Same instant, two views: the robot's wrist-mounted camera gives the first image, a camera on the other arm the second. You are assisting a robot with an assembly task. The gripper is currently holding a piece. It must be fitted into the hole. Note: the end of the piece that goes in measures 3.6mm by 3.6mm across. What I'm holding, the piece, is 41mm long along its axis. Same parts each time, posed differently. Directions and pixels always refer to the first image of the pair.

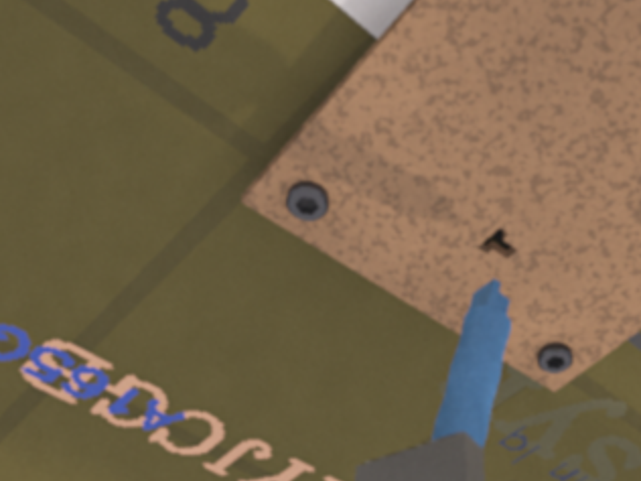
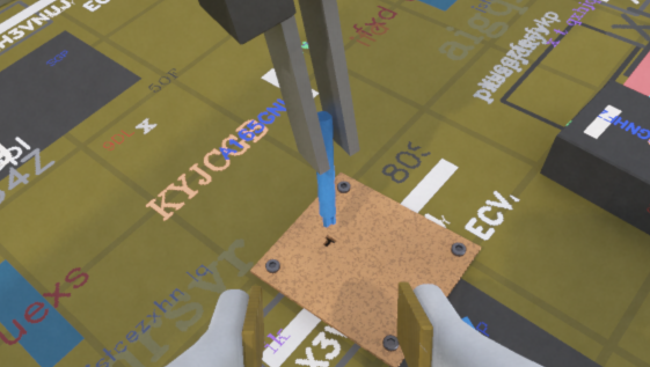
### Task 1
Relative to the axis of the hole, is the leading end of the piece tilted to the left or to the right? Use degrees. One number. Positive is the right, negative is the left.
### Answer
+12
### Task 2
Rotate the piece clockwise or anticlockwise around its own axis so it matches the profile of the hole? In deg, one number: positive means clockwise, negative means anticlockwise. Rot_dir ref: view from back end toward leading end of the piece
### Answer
-1
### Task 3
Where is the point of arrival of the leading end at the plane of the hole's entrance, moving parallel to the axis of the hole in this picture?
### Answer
(491, 243)

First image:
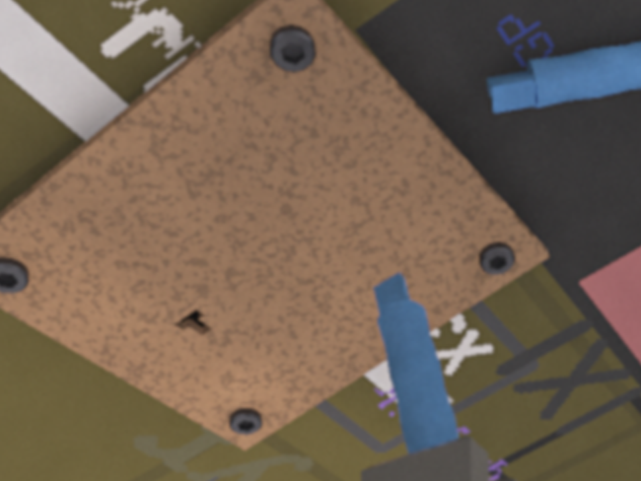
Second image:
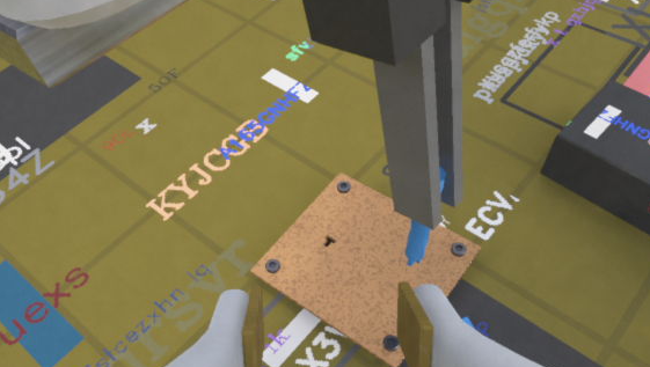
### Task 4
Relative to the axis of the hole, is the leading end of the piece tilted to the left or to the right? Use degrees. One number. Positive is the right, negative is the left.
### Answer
-1
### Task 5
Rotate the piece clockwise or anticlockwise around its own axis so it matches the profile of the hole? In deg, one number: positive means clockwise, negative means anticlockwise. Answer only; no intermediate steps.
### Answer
-5
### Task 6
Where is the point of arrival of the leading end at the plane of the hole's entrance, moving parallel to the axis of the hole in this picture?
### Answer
(376, 196)

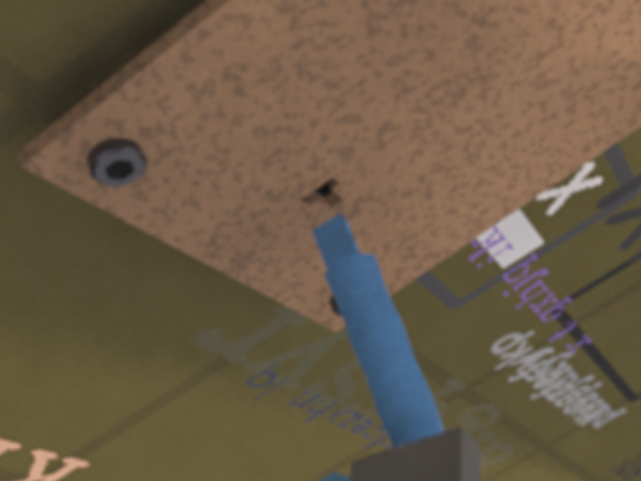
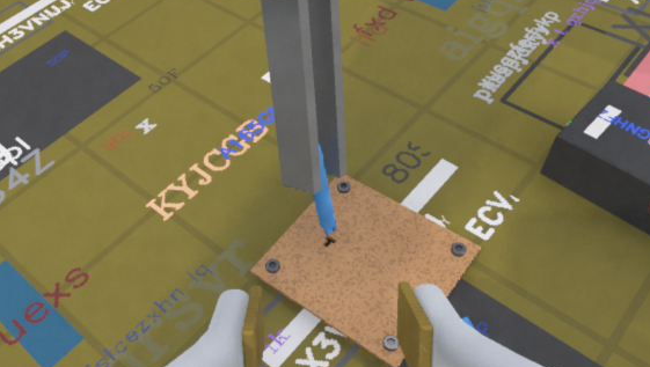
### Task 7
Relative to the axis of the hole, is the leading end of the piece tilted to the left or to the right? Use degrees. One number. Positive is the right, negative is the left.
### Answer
+3
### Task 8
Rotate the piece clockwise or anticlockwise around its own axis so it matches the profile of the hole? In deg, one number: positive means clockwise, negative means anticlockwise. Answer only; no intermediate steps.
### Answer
-1
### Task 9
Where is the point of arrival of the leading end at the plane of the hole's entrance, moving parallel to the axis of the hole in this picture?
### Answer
(318, 192)

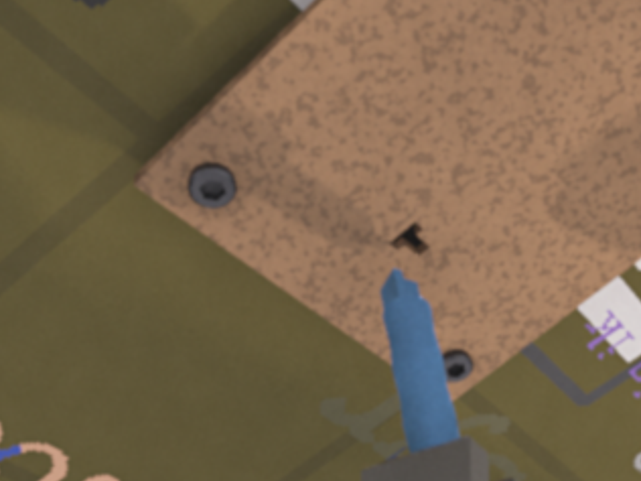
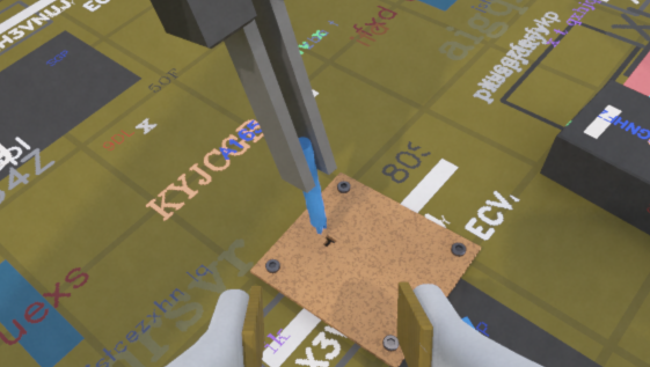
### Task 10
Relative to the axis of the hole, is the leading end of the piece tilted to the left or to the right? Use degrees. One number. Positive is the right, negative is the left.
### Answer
+4
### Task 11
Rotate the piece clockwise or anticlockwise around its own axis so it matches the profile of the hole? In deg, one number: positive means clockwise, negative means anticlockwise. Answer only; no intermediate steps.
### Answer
+23
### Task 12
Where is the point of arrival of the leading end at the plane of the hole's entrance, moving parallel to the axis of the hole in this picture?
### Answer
(393, 258)

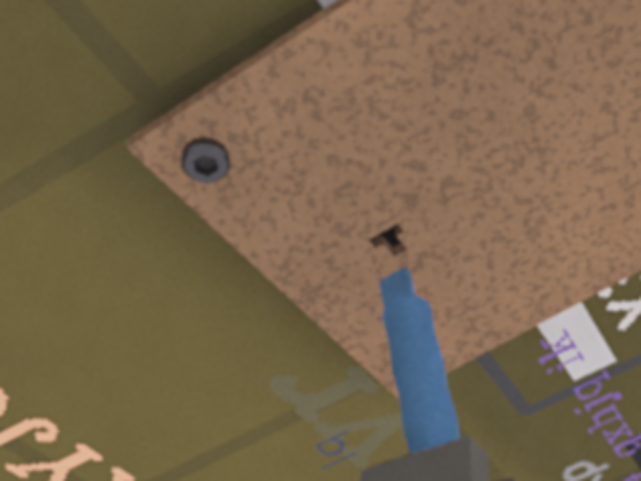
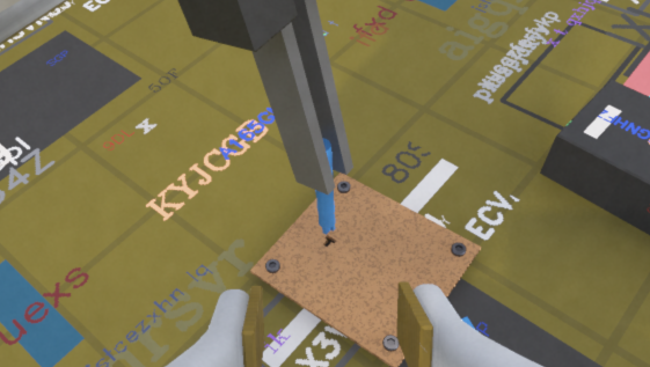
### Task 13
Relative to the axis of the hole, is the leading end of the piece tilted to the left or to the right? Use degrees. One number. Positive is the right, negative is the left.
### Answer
0
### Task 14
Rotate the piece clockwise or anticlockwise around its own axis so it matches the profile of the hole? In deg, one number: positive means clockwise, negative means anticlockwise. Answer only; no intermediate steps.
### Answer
0
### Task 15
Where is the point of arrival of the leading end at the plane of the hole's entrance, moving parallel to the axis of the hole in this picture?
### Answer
(392, 242)
